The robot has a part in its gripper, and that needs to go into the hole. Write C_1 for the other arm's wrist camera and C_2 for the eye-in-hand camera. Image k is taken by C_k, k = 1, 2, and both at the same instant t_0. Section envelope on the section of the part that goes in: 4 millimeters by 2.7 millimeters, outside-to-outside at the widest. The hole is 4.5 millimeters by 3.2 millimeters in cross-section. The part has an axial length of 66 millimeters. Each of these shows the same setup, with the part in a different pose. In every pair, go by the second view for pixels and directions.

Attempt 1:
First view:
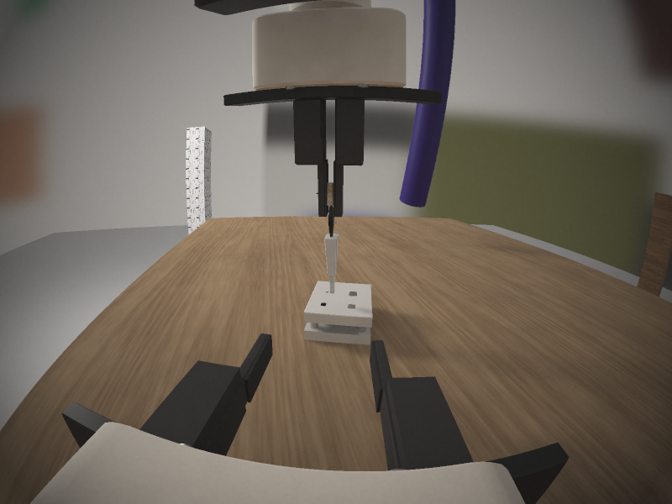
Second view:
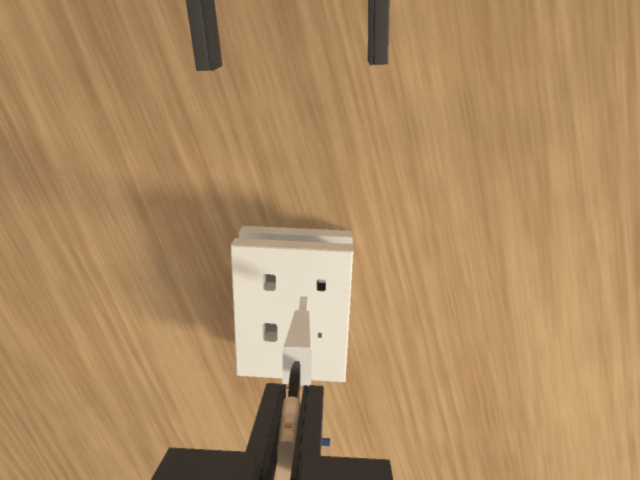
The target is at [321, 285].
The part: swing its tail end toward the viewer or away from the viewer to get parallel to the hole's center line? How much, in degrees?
2.3° away
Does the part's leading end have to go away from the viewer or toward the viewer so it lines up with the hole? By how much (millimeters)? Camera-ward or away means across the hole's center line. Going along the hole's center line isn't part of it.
3 mm toward

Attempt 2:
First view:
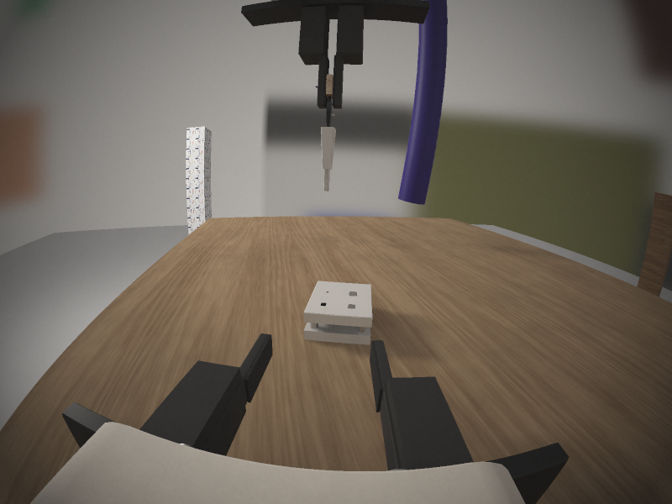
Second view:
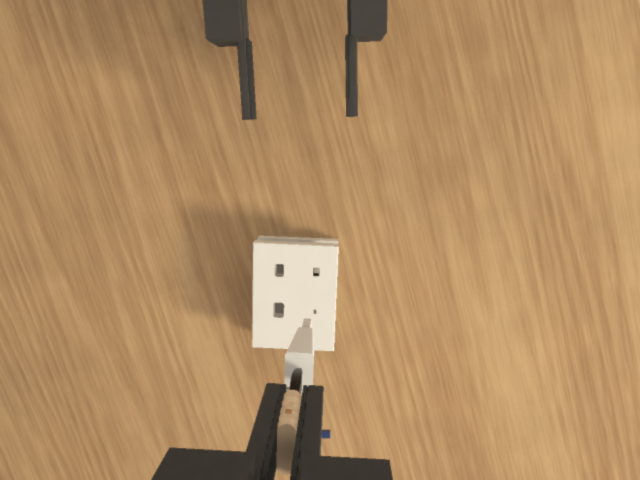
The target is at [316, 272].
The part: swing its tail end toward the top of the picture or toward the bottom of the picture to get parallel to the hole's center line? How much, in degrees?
0.0°
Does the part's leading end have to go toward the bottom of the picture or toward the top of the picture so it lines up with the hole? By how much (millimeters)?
0 mm

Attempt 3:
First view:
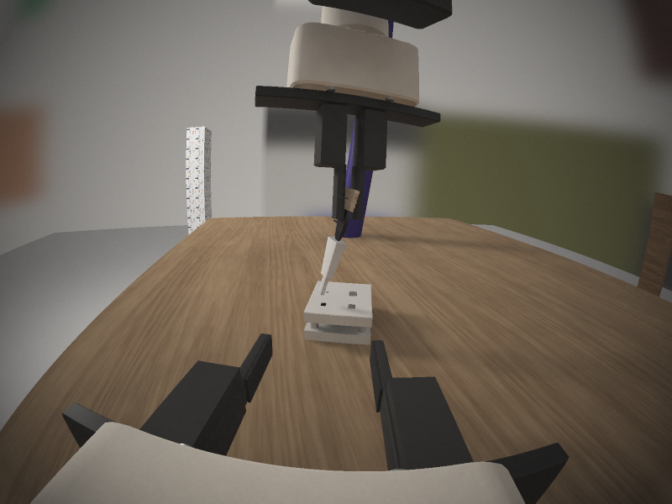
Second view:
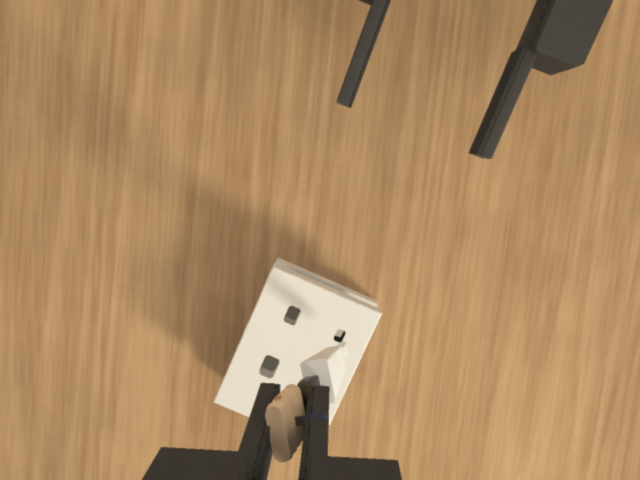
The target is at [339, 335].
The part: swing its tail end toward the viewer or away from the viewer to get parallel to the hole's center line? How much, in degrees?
6.8° away
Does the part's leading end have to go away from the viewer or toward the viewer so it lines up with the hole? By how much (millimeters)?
2 mm toward

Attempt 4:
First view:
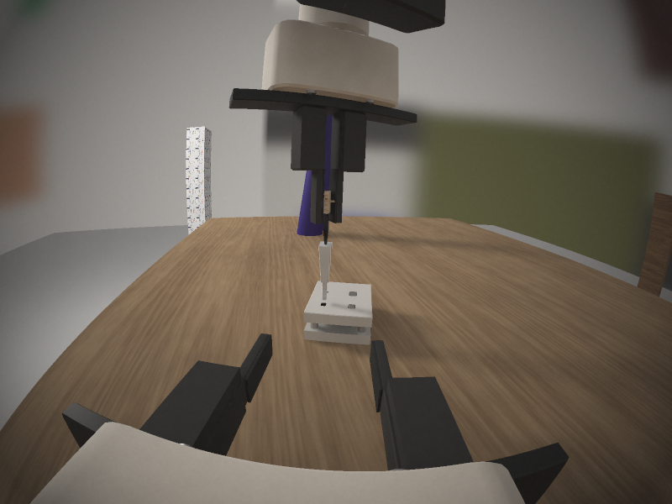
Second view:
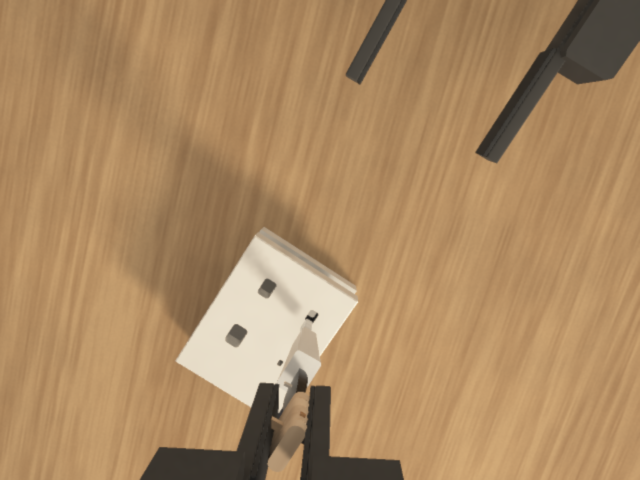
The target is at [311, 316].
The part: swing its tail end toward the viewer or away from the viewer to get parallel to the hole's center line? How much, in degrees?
0.4° away
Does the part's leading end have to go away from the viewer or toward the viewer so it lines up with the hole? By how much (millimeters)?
2 mm toward

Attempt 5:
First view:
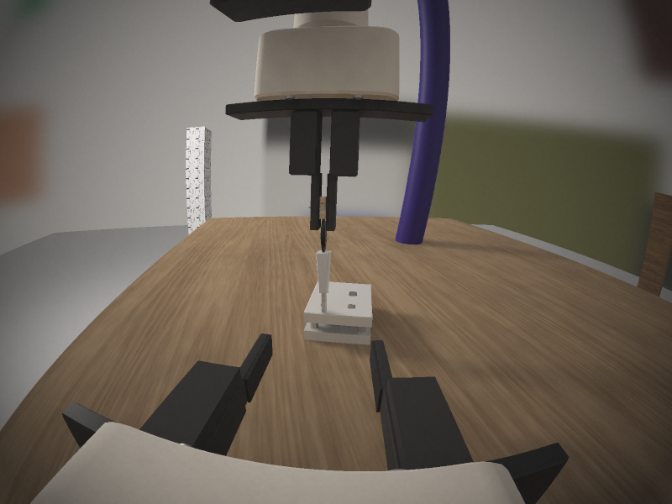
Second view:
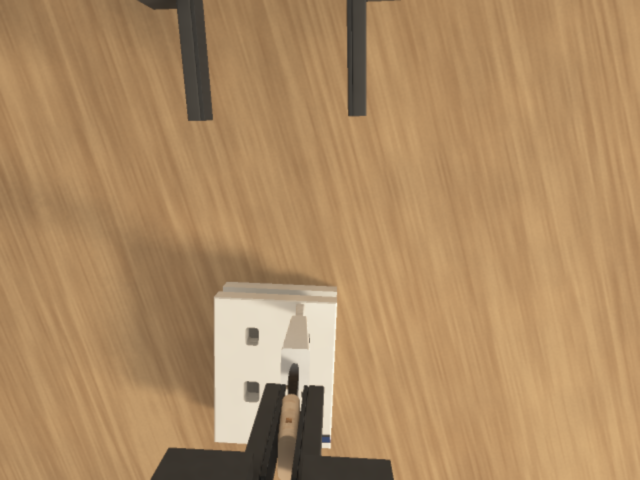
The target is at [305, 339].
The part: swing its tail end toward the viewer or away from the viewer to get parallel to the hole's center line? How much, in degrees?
5.7° toward
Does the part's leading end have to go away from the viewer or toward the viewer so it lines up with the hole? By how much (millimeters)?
10 mm away
